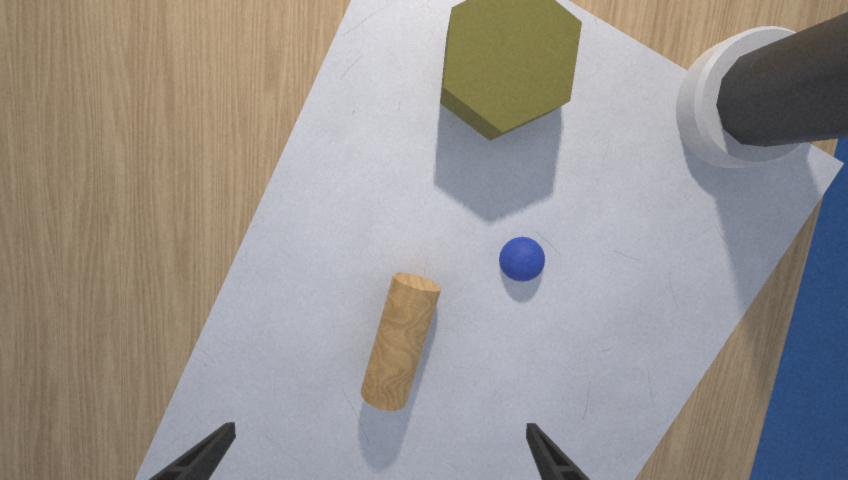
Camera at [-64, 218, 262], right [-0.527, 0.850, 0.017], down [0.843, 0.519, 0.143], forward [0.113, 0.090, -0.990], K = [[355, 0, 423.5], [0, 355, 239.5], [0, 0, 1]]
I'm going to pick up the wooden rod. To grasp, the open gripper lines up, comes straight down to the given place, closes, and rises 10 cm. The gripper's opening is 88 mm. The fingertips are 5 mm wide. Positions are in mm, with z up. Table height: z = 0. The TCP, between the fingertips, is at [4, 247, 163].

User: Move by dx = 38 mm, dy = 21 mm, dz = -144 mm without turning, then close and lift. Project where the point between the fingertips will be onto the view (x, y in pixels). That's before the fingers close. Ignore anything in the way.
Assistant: [400, 349]

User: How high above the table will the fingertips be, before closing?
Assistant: 19 mm

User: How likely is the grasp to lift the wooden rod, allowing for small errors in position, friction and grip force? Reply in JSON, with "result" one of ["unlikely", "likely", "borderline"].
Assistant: {"result": "likely"}
